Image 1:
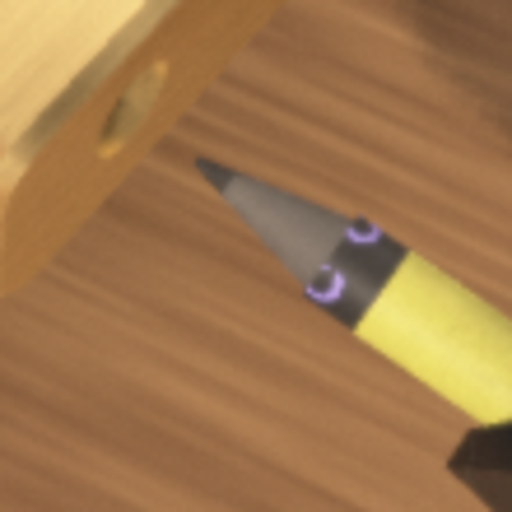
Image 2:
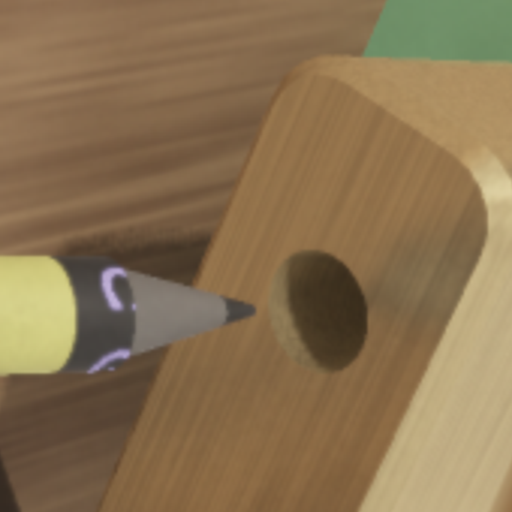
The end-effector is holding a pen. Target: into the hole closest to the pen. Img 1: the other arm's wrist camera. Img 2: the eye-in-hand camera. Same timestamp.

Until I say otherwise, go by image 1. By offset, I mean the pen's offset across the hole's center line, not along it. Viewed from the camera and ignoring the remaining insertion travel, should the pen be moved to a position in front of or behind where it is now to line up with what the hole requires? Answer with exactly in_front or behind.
in_front
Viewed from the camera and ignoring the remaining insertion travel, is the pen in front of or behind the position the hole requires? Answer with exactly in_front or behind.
behind
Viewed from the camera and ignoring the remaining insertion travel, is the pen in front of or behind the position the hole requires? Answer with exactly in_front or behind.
behind
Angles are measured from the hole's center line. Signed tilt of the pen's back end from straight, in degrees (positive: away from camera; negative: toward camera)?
+13°
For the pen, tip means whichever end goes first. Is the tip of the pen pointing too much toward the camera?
Yes
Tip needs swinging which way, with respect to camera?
Away from the camera.
